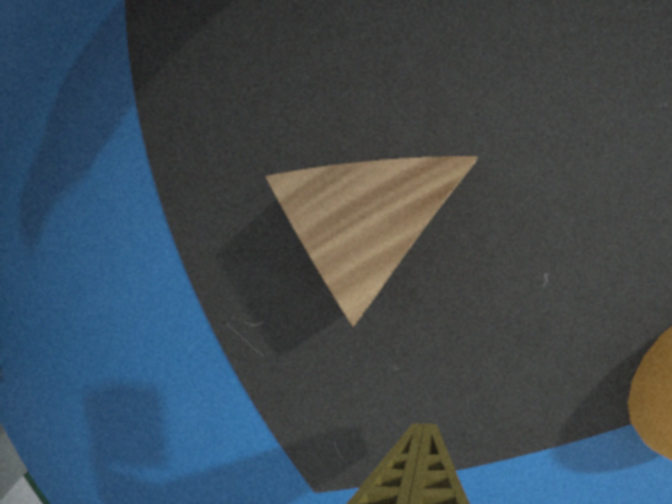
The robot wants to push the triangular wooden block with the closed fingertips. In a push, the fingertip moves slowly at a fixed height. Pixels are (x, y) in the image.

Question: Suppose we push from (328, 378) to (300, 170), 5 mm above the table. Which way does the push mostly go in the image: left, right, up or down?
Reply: up

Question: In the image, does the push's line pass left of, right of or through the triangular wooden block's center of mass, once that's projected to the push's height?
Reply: Left of it

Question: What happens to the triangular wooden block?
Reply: It slides, and turns clockwise by about 20° (seen from above).
